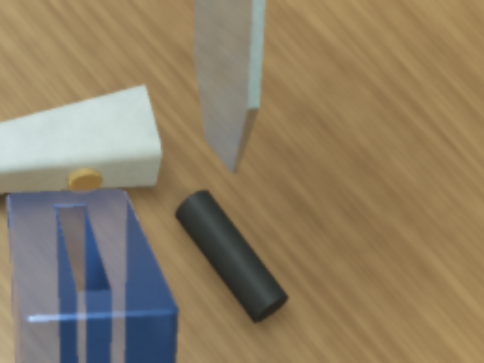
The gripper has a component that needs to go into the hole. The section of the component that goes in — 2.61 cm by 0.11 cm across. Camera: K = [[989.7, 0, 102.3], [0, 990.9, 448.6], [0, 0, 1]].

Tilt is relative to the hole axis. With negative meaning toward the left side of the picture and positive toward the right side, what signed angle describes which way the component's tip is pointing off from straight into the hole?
+2°
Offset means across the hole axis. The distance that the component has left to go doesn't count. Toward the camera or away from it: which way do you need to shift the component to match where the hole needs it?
Away
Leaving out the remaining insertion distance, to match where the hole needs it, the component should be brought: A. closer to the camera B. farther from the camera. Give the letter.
B
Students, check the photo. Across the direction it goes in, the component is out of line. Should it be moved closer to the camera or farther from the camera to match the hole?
Farther
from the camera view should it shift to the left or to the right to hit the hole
to the left
